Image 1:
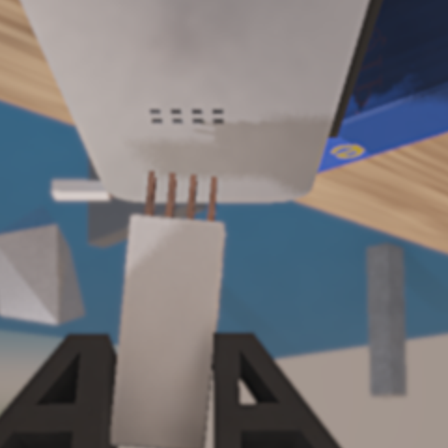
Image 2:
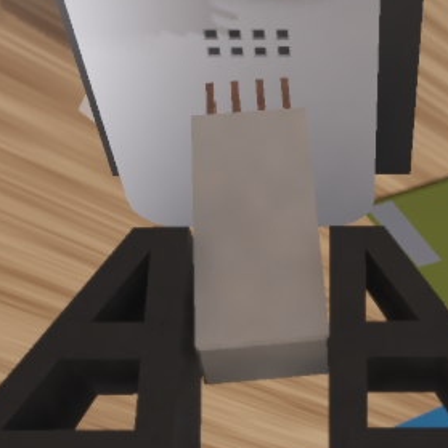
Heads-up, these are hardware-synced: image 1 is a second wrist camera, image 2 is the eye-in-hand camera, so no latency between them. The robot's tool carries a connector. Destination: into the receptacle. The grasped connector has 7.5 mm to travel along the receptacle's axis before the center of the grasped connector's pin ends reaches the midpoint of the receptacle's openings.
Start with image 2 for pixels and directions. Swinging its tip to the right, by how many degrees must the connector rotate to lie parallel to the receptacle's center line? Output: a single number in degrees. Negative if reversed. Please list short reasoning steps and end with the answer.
Tip at (248, 92)
30 mm back along its center line: (263, 329)
If it were straight, that would be at (233, 346)
The difference has a component of 28.9 px to the right
At about 11.41 px/mm, that's 28.9 / 11.41 = 2.5 mm
Its rear end leans asin(2.5 / 30) = 5° that way, so its tip points to the left
Answer: 5
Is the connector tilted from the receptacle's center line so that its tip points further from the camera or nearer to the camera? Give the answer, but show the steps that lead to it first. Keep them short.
If it were straight, the connector would be seen about 48° from end-on
It's seen about 43° from end-on
Its rear end leans 48 - 43 = 5° nearer to the camera, so its tip points further from the camera
Answer: Further
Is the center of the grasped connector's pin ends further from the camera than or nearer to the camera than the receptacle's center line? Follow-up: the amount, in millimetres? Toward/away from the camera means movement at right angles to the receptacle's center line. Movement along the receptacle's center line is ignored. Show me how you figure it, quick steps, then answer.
Image 2: tip at (248, 92), receptacle at (247, 43)
Image 1: tip at (183, 177), receptacle at (187, 117)
Let g be the gap along the axis, d the offset away from image 2's camera, and s the offset to the right in image 2
s ≈ 0.4 mm
In image 2 it looks 4.9 mm out along the axis: 0.72 g + 0.7 d = 4.9
In image 1 it looks 7.0 mm out along the axis: 0.91 g - 0.42 d - 0.03 s = 7.0
Solving: g = 7.4 mm, d = -0.6 mm
Answer: Nearer, 0.6 mm
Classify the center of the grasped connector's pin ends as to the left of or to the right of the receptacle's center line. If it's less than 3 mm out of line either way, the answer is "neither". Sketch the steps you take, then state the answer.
Tip at (248, 92), receptacle at (247, 43)
Gap along the axis ≈ 7.5 mm
Pushed straight in, it lands at (251, 39)
Its miss has a component of 3.7 px to the right
Scale that way ≈ 9.38 px/mm
Offset = 3.7 / 9.38 = 0.4 mm
Answer: neither
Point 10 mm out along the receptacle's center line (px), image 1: (187, 195)
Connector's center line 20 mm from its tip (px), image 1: (168, 338)
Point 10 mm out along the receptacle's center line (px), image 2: (243, 114)
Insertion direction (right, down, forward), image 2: [-0.01, -0.86, 0.51]
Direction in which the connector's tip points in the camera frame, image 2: [-0.11, -0.81, 0.58]
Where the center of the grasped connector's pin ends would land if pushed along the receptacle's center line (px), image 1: (183, 119)
